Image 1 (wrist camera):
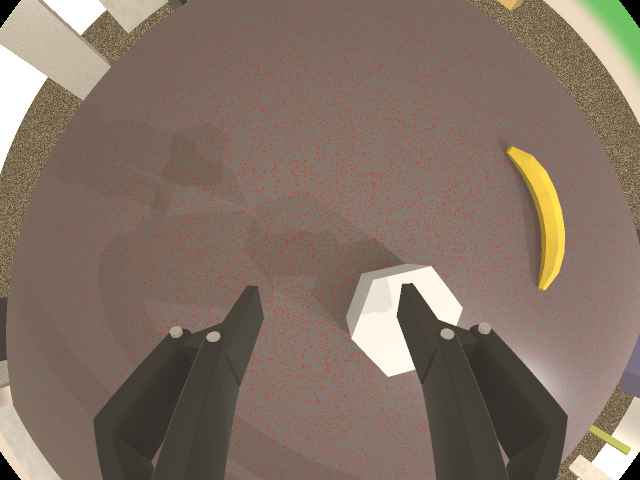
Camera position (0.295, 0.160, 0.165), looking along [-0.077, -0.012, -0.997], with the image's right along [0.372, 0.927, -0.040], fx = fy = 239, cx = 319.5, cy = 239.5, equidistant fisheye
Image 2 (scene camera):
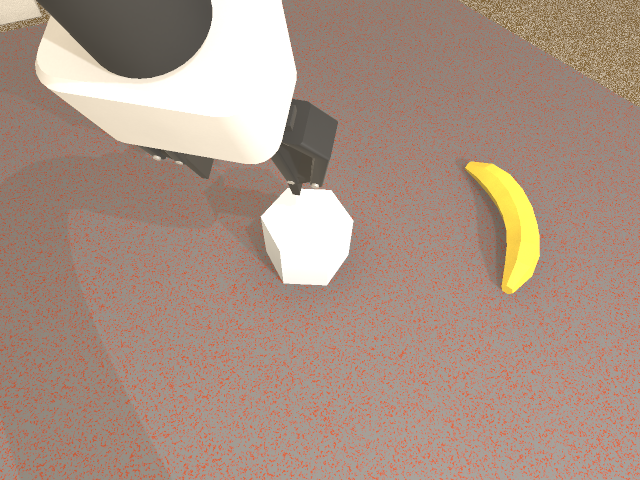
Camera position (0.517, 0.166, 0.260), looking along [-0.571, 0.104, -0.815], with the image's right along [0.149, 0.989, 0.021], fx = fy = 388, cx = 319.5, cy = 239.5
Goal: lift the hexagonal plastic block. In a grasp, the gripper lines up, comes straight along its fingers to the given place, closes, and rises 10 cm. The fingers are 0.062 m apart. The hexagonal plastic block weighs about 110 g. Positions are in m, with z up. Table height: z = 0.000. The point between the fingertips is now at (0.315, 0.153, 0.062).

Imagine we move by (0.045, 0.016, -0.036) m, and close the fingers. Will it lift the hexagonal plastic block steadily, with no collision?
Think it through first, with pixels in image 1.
Open fingertips: (329, 349) and (426, 342)
Their height above the table: 0.025 m
Way in: a finger hits the hexagonal plastic block at (436, 362).
Answer: No
